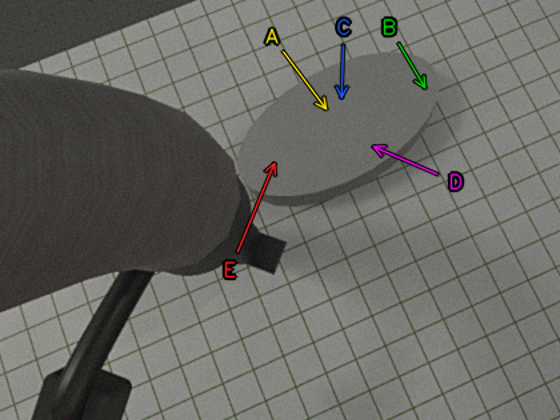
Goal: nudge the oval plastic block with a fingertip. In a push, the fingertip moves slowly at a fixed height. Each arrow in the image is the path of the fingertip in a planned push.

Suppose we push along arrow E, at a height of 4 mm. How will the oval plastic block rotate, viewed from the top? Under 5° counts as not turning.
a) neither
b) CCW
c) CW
c
